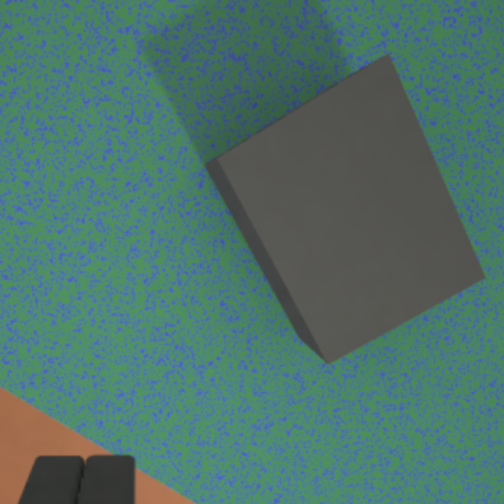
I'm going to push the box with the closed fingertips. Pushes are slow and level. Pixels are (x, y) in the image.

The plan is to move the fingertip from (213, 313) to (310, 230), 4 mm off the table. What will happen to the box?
It slides along with almost no turn.
